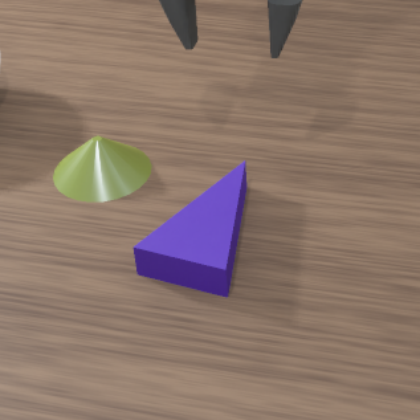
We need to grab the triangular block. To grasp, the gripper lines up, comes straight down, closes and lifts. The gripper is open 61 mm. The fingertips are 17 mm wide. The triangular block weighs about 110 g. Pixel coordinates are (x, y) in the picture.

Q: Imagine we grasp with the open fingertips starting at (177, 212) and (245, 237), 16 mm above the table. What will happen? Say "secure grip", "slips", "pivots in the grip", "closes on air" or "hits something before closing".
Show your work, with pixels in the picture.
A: Way in: clear.
The fingers overlap it by 12 mm from their tips.
Width at the pads: 46 mm
Once gripped, the pads press on it about 15° from head-on.
Weight: about 110 g
Center of mass: (203, 237), 12 mm horizontally from the middle of where it's gripped
The pads can hold that.
Answer: secure grip
